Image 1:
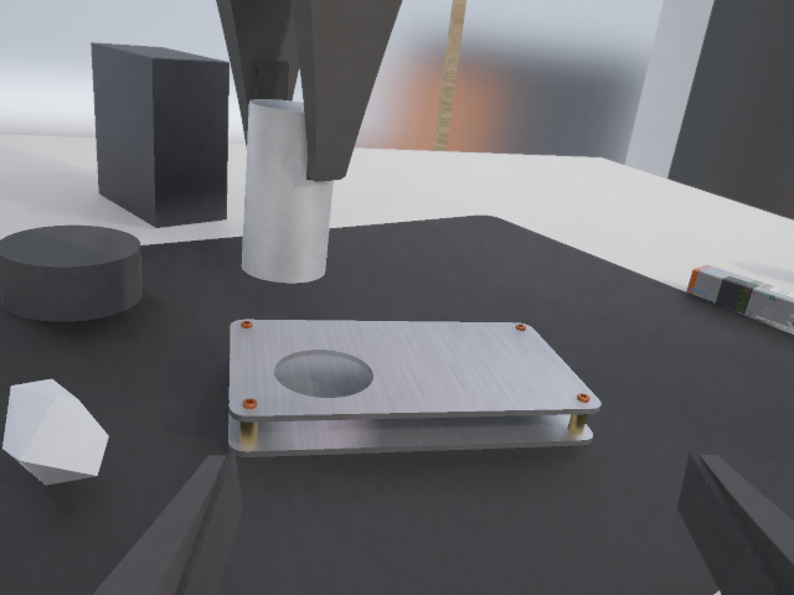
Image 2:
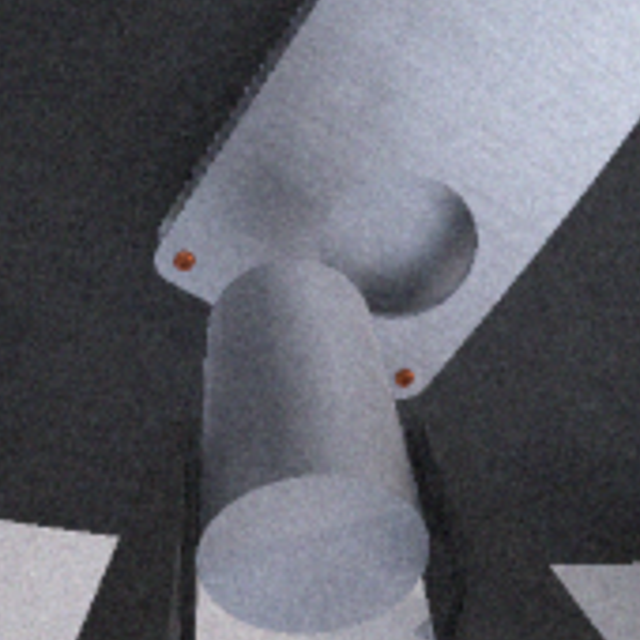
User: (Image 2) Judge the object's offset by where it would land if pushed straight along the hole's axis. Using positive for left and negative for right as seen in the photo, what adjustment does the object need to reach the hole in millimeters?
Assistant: -21.7 mm
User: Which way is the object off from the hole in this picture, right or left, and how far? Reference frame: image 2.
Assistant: Left, 21.7 mm
